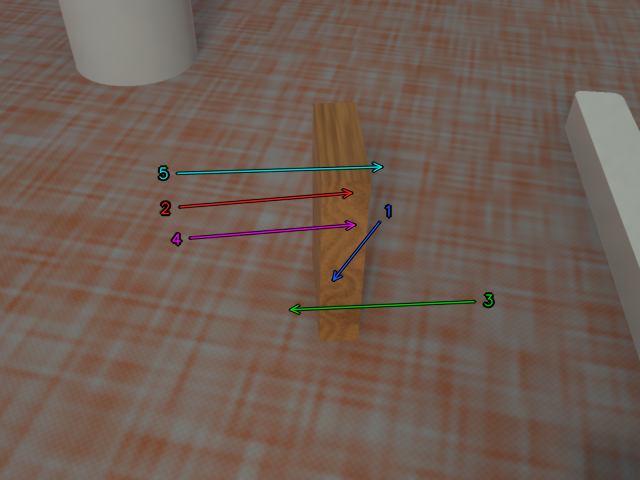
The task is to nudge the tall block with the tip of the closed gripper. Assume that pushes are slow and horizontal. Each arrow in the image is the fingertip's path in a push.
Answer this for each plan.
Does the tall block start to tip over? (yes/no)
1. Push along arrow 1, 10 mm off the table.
no
